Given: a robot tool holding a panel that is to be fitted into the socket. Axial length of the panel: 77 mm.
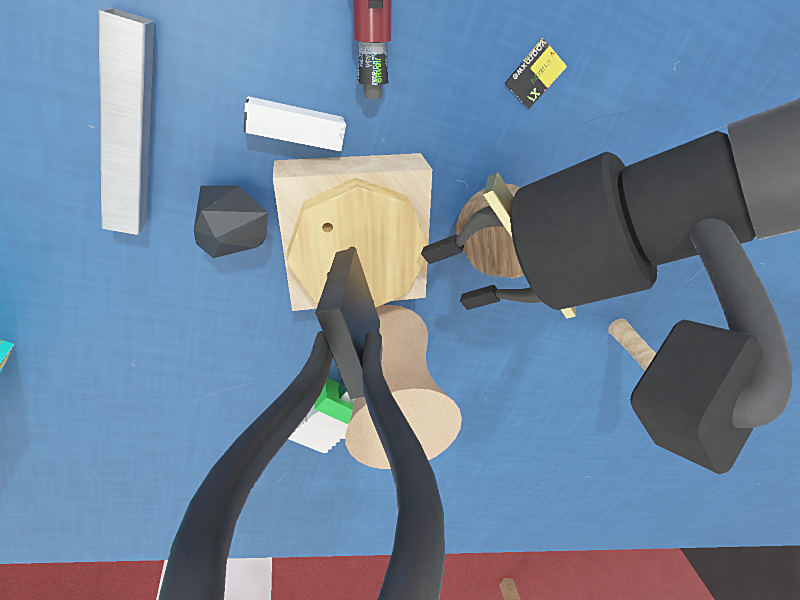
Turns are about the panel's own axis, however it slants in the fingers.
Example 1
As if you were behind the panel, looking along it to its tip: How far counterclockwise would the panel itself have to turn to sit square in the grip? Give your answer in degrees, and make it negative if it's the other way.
-15

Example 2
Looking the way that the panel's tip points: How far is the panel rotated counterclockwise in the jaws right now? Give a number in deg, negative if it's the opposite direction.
15
